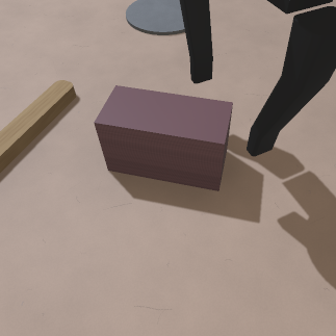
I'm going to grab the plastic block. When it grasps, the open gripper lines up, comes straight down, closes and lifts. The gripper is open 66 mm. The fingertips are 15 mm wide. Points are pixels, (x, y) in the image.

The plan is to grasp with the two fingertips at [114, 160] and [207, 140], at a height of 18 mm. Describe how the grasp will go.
A finger hits the plastic block on the way in.
